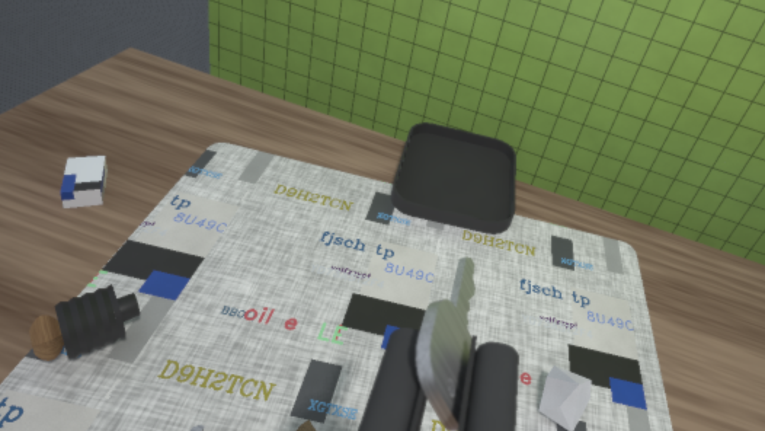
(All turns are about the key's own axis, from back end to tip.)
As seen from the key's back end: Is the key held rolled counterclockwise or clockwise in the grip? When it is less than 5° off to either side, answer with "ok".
Counterclockwise
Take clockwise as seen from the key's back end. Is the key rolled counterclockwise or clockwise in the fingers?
Counterclockwise
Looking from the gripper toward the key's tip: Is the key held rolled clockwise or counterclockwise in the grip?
Counterclockwise
